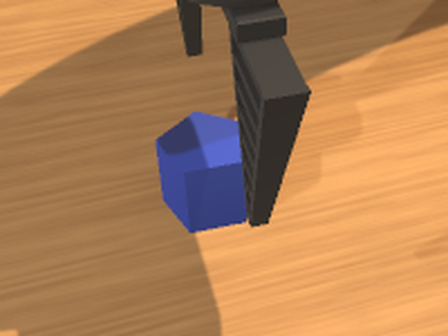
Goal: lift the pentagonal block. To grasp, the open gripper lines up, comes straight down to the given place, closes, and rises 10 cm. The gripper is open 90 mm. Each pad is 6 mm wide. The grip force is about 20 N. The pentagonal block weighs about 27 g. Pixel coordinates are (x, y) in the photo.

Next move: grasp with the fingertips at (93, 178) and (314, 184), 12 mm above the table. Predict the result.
It's held firmly, and lifts cleanly.
